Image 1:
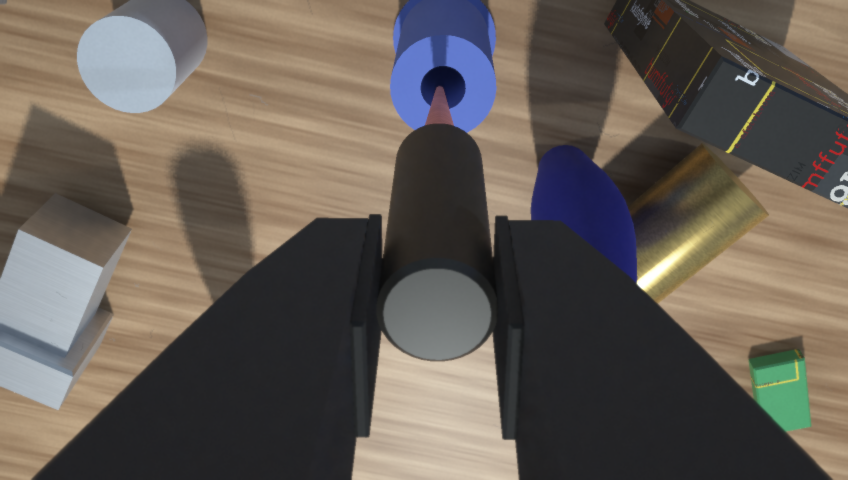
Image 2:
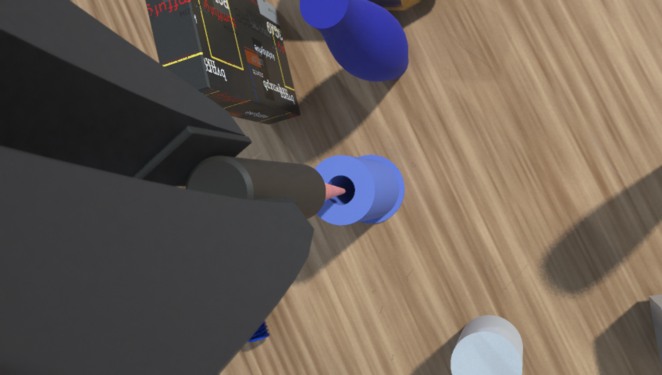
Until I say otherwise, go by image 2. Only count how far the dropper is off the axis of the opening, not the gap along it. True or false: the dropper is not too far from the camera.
True
